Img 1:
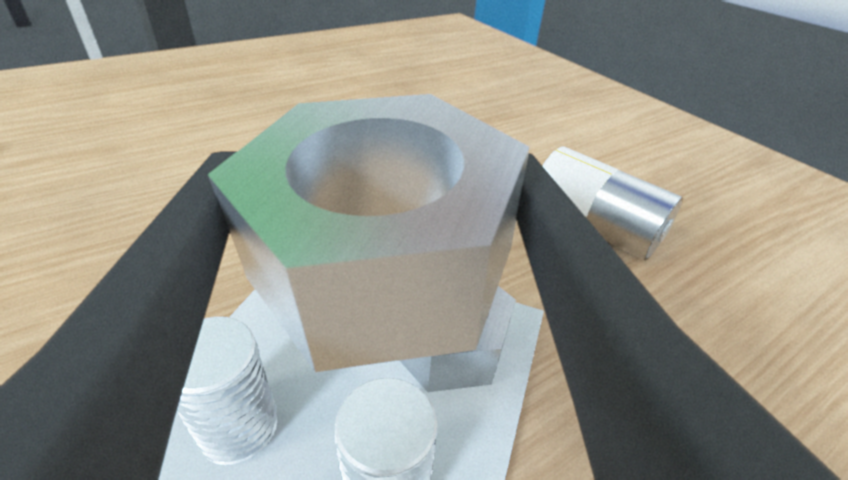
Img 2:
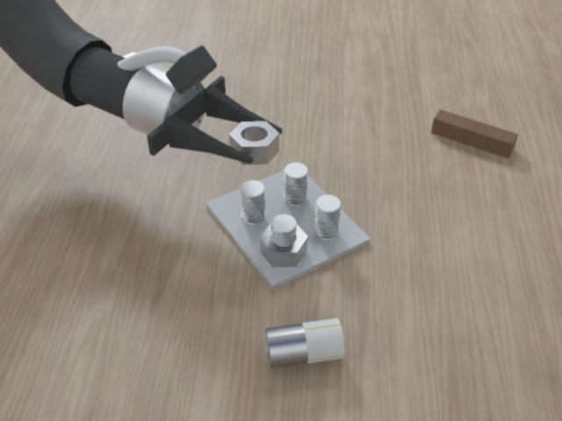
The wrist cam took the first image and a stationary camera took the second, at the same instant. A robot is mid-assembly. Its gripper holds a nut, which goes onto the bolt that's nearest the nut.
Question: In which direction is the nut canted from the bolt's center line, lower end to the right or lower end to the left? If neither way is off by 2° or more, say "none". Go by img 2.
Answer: none
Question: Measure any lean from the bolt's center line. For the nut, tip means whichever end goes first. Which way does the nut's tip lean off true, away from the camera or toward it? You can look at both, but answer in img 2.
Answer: Toward
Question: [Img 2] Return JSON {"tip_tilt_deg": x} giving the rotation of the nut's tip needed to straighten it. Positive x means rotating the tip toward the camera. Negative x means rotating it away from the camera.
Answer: {"tip_tilt_deg": -4}
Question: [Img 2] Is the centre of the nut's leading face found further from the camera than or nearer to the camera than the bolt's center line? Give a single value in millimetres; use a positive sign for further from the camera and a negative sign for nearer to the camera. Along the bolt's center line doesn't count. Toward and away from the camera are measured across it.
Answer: -1.7
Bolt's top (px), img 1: (386, 420)
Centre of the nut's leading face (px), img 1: (383, 263)
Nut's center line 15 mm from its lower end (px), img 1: (378, 191)
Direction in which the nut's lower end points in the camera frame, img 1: [0.00, 0.74, 0.67]
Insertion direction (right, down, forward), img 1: [-0.05, 0.76, 0.65]
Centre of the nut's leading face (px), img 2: (254, 152)
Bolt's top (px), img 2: (252, 188)
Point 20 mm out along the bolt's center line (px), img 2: (252, 172)
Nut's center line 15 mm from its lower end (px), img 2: (254, 138)
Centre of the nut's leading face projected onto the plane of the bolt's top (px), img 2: (255, 189)
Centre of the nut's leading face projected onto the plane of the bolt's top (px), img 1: (384, 406)
